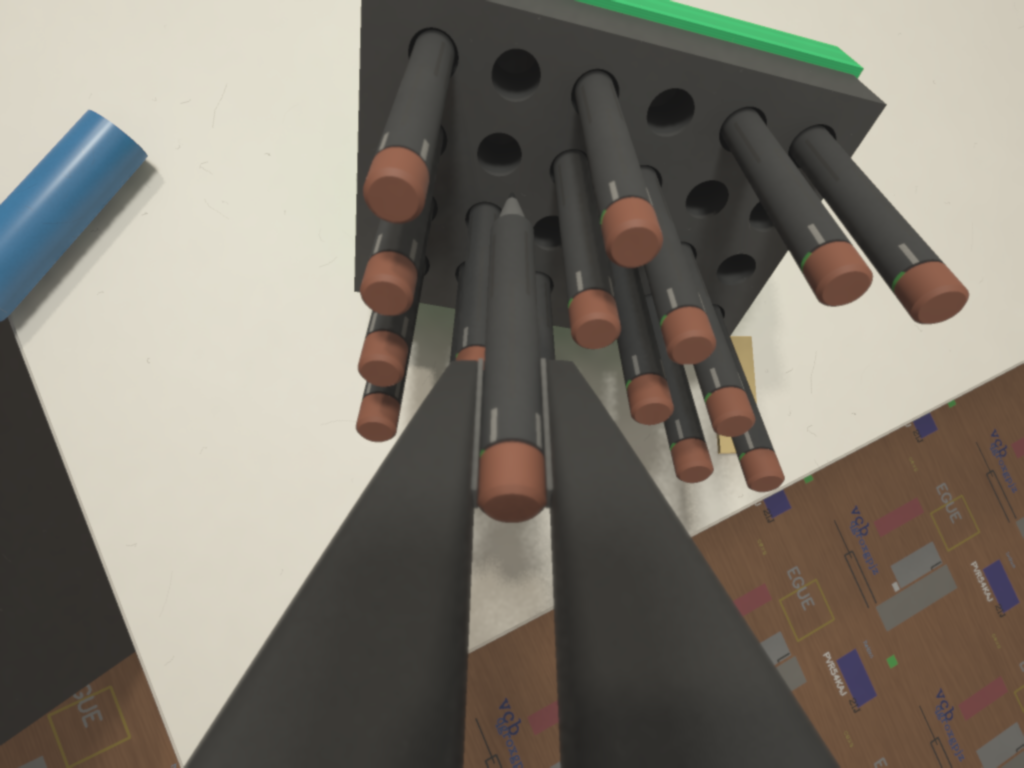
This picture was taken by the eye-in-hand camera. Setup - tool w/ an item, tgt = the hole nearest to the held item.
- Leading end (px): (512, 194)
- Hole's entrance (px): (499, 154)
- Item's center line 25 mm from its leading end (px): (512, 245)
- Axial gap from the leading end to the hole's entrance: 24.2 mm
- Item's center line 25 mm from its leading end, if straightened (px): (512, 245)
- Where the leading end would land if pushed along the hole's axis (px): (512, 153)
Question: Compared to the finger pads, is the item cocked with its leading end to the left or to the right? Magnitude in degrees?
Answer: 0 degrees
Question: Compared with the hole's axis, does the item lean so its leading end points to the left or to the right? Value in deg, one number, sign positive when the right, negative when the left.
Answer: 0
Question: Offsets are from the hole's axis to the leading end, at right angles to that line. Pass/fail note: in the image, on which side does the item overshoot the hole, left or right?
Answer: Right
